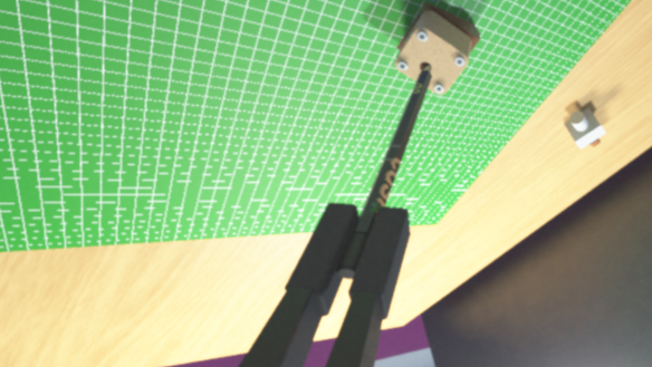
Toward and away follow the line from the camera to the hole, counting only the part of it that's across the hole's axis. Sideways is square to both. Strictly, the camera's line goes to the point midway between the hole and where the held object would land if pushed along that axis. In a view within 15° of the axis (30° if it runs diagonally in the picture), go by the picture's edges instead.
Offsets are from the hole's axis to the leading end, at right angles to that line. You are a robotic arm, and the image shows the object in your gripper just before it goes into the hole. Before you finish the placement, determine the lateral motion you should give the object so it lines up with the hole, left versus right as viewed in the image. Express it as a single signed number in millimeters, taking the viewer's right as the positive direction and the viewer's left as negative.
-2 mm

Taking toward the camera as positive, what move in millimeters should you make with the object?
-16 mm
